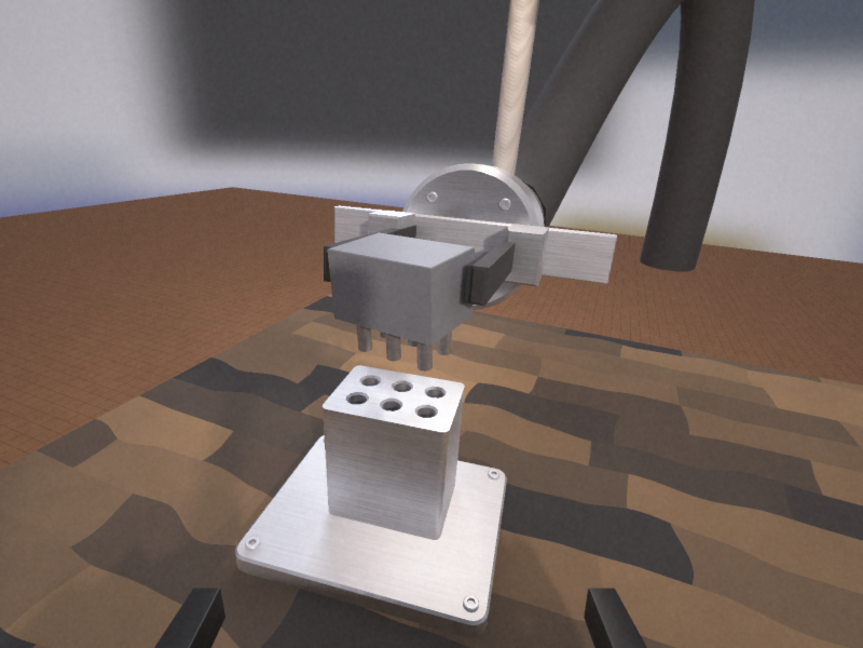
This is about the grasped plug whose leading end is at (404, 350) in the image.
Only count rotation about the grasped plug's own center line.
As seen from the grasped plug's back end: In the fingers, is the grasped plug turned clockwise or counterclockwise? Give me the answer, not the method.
clockwise
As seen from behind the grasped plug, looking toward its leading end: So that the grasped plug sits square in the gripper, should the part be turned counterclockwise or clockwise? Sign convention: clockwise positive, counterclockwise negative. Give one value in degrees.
-14
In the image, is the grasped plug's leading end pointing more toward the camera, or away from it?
away
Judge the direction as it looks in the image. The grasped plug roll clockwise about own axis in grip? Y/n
yes
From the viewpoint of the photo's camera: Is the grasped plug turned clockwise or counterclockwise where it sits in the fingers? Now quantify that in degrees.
14° clockwise
